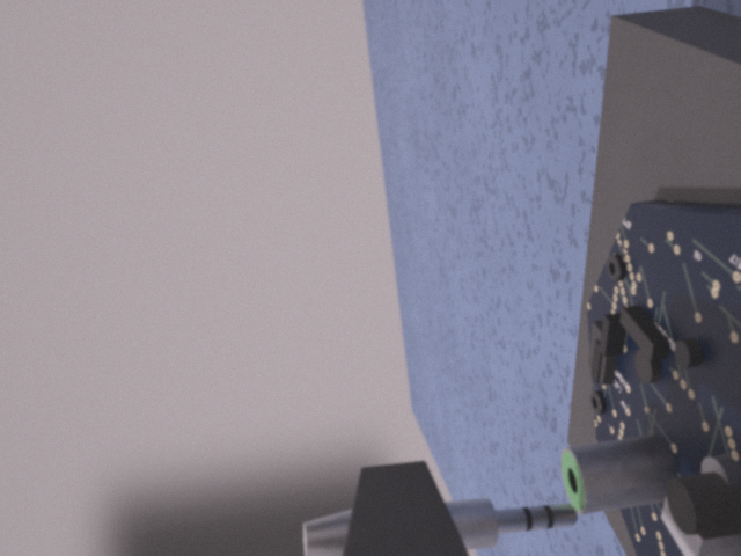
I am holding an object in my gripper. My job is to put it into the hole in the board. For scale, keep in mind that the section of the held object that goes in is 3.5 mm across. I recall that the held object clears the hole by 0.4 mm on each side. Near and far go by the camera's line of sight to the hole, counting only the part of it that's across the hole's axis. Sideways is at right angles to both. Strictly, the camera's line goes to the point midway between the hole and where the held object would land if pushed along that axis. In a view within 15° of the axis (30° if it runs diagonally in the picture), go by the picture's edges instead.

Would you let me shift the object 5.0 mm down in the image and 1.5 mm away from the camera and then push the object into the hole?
Not yet. That move goes the wrong way. Tilt the object's back end 3° down in the image and 9° away from the camera, pivoting on its tip. Move the object 5.0 mm up in the image and 1.5 mm away from the camera. Then slide it straight in.
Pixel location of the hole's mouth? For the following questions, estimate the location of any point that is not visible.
(572, 480)
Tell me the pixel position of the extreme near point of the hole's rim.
(576, 479)
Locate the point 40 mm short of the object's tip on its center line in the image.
(322, 538)
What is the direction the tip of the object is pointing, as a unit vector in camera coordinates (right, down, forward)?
[0.98, -0.02, 0.18]
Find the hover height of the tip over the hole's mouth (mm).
1.6 mm
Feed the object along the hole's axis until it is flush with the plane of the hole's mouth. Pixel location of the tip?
(583, 512)
